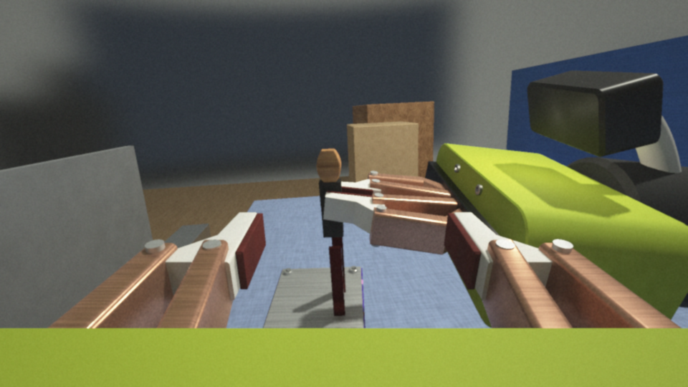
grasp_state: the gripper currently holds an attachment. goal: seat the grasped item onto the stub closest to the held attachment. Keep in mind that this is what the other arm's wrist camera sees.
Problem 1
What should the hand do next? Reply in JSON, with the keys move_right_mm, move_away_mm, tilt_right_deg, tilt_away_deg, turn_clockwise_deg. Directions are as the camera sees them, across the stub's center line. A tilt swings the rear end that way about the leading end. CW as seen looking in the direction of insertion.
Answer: {"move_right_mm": 0.2, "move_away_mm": 0.1, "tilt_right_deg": 0, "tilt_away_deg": 0, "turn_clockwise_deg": 0}

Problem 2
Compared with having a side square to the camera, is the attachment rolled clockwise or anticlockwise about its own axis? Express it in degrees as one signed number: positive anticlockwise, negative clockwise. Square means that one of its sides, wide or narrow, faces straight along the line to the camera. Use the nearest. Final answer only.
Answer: -5

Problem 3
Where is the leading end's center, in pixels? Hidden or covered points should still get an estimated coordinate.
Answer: (333, 234)

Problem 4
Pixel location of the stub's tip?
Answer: (334, 247)

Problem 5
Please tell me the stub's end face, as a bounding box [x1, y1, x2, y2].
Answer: [328, 245, 341, 248]

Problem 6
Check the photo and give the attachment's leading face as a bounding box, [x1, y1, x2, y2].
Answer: [323, 231, 343, 238]

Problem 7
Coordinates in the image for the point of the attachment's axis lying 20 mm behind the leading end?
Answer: (331, 201)

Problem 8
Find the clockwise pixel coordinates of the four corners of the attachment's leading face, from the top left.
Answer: (324, 231), (343, 231), (343, 237), (323, 238)

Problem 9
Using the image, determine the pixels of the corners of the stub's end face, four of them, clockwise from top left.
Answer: (329, 246), (341, 245), (341, 248), (328, 248)

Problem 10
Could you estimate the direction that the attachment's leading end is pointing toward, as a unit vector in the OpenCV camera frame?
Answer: [0.05, 0.93, 0.36]

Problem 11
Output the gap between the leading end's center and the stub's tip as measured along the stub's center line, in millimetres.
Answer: 8.1

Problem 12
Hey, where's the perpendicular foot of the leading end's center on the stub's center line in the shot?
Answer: (334, 234)

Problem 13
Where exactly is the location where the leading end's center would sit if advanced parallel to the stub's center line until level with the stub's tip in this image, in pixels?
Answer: (334, 247)
